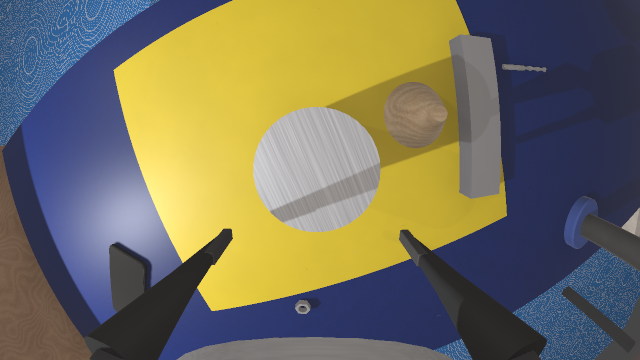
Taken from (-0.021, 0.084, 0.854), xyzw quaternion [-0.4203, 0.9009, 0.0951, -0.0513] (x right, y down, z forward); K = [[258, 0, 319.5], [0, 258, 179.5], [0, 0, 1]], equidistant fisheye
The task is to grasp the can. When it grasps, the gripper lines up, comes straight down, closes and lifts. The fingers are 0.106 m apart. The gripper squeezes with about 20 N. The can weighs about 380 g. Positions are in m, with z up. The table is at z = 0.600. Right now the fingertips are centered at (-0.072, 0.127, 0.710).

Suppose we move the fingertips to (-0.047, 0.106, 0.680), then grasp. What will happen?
It's held firmly, and lifts cleanly.

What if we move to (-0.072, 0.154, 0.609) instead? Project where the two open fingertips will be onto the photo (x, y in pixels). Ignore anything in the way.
(244, 208) and (348, 210)

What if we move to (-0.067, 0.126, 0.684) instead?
(239, 214) and (386, 215)
